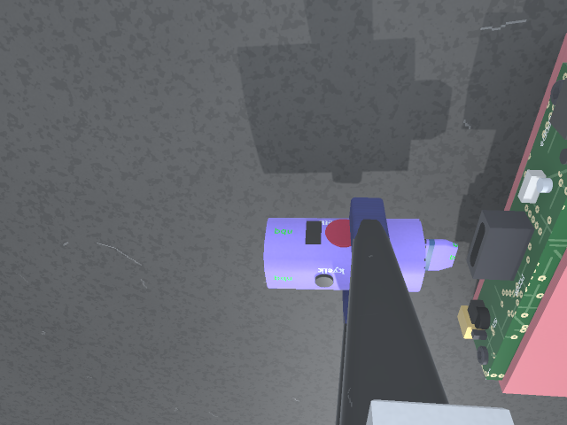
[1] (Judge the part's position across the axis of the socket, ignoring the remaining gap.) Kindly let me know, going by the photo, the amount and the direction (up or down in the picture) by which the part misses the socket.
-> Down, 3 mm

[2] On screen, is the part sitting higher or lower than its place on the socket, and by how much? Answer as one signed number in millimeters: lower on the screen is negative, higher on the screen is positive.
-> -3 mm

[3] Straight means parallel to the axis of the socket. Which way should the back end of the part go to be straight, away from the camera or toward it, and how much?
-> Toward the camera, 2 degrees.

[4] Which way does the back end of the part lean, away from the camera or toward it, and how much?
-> Away from the camera, 2 degrees.

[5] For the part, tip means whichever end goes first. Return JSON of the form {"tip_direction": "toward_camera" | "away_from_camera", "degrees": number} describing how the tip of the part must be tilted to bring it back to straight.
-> {"tip_direction": "away_from_camera", "degrees": 2}

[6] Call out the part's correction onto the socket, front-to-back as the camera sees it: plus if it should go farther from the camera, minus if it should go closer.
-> -6 mm
